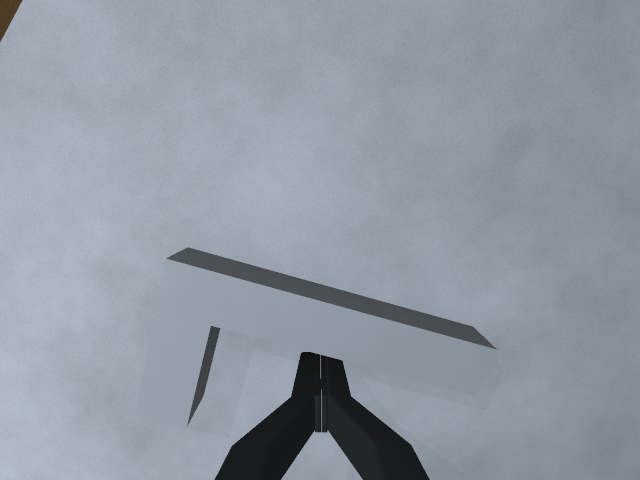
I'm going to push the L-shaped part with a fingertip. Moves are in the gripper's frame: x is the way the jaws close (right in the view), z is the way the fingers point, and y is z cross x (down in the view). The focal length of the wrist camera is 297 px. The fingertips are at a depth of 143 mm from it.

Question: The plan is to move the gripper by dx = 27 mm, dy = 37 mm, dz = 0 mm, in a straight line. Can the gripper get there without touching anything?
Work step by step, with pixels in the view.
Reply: Path of the gripper's tip: [320, 367] to [374, 432]
Height above the table: 8 mm to 8 mm
Nothing is in the way.
Answer: Yes.
